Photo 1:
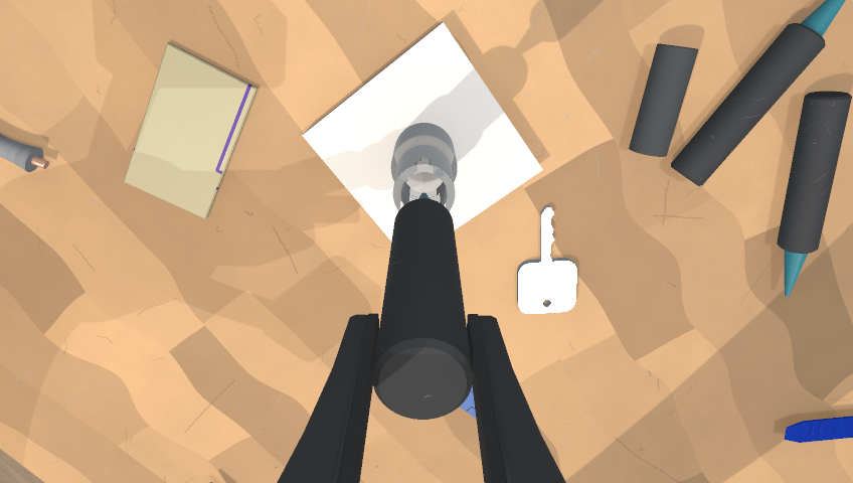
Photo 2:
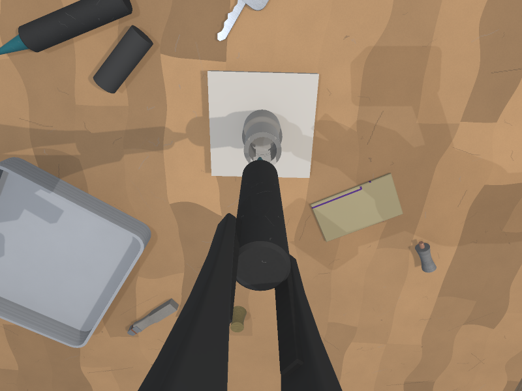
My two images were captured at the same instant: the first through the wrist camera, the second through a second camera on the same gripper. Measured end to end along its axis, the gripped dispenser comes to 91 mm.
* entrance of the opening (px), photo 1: (424, 194)
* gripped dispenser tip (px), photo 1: (424, 195)
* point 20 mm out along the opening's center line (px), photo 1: (423, 216)
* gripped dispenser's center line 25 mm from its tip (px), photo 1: (423, 225)
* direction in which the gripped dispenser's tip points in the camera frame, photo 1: [0.00, -0.41, 0.91]
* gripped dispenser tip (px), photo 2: (259, 158)
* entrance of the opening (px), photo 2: (262, 150)
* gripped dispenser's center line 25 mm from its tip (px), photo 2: (260, 176)
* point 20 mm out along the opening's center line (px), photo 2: (263, 162)
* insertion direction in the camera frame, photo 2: [0.00, -0.41, 0.91]
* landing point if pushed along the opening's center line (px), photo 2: (259, 154)
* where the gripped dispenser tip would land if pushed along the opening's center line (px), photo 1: (424, 187)

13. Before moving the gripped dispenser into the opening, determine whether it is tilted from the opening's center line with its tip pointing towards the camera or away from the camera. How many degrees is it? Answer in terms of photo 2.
0 degrees

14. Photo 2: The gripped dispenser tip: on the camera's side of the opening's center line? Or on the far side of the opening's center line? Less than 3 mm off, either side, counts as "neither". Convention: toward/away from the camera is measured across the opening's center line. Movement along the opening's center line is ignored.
neither
